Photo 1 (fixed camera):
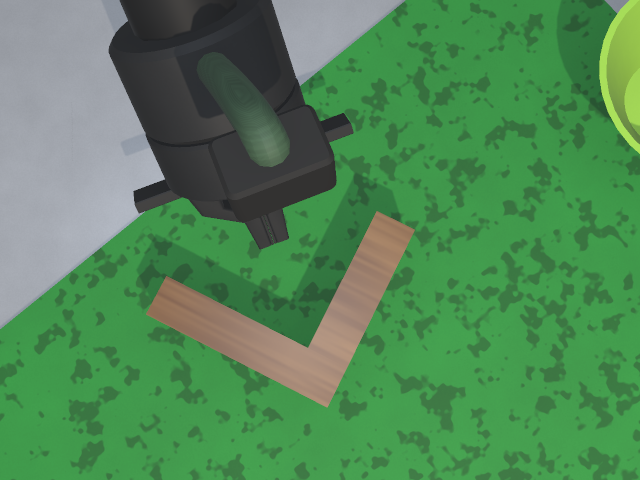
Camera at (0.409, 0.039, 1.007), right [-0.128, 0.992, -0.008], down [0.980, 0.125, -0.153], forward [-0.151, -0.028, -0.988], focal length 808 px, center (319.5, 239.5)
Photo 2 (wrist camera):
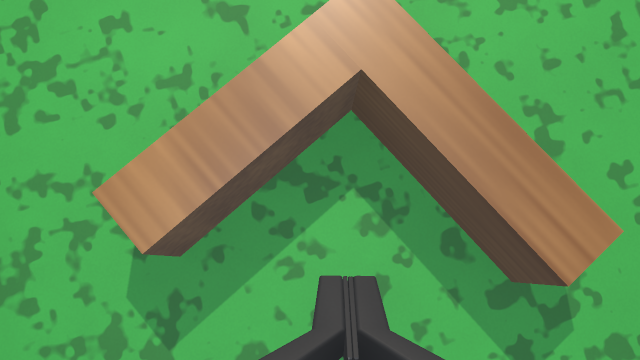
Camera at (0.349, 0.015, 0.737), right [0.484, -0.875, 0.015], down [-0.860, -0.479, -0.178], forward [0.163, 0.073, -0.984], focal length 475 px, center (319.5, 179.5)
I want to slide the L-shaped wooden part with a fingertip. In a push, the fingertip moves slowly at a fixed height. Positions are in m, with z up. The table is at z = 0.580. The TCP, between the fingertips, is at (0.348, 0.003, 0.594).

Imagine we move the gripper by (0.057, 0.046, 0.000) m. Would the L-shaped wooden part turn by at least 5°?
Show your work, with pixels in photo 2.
The push goes from (346, 290) to (306, 58).
In photo 2, it goes mostly up.
The center of mass is at (356, 140).
The push's line passes left of the center of mass.
Pushing up, left of the center of mass, turns it clockwise.
Answer: Yes
